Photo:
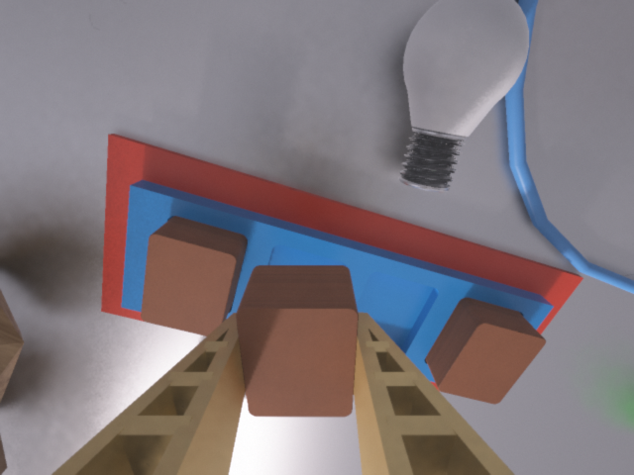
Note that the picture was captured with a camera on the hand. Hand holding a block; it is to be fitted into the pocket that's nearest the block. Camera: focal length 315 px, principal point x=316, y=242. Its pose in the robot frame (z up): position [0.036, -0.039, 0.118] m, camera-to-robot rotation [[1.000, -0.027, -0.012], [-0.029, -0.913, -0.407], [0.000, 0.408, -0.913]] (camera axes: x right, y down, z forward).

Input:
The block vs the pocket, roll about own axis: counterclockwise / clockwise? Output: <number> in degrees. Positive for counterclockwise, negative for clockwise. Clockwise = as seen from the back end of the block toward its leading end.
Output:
+17.3

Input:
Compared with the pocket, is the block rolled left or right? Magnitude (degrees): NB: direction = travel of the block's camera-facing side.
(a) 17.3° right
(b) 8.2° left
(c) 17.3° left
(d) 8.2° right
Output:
c

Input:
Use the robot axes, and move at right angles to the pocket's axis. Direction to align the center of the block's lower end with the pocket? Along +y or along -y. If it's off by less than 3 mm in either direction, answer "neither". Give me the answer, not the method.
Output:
-y

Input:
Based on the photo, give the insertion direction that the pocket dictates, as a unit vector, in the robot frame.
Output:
[0.00, 0.00, -1.00]

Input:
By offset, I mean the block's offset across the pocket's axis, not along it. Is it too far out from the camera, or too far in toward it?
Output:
Too far in toward the camera, 9.8 mm.

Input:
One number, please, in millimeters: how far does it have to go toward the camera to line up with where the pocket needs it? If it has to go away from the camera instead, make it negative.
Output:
-9.8 mm

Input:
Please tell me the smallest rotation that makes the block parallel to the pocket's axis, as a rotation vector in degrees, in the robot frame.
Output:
[0, 0, 0]

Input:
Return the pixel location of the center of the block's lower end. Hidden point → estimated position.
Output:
x=302, y=316

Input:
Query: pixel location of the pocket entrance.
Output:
x=298, y=293

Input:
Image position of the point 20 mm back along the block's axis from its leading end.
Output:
x=298, y=366

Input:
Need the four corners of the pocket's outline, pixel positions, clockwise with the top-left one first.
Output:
x=274, y=243, x=349, y=264, x=319, y=337, x=251, y=321

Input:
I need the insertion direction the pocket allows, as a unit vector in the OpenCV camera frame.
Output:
[0.00, -0.41, 0.91]

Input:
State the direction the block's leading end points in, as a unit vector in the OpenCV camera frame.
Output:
[0.00, -0.41, 0.91]

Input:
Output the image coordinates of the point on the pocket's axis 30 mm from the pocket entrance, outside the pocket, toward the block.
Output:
x=293, y=347

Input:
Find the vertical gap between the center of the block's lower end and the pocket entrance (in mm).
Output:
26.9 mm

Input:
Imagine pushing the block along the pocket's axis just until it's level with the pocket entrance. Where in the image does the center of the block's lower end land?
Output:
x=305, y=273
